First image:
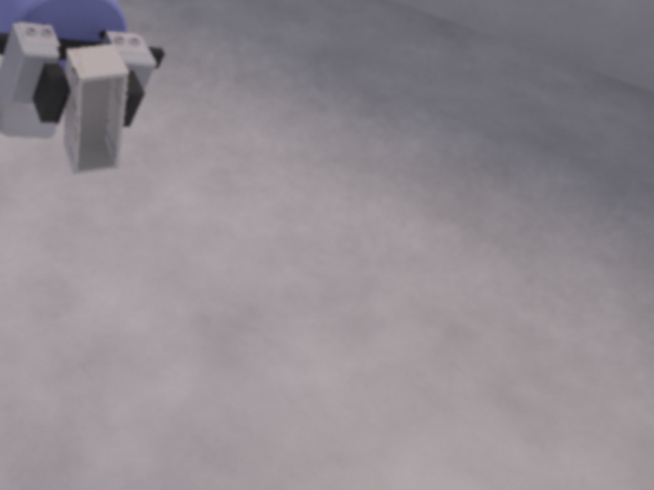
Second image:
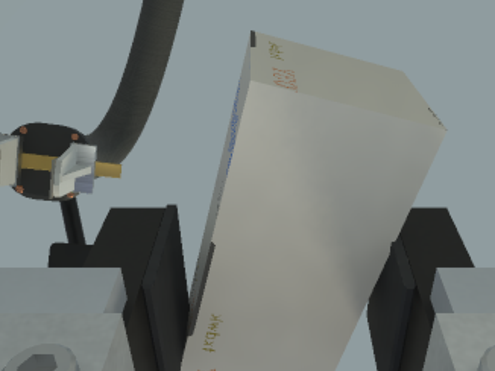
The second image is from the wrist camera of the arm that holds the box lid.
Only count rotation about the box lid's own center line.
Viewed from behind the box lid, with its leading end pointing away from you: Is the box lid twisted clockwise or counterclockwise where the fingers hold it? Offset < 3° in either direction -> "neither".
Clockwise
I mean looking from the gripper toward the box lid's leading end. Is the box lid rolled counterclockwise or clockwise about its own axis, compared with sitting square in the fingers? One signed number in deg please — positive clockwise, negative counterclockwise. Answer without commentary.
15
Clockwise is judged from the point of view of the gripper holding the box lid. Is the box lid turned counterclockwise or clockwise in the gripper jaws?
Clockwise
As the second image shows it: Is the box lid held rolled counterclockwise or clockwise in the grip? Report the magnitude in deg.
Clockwise, 15°
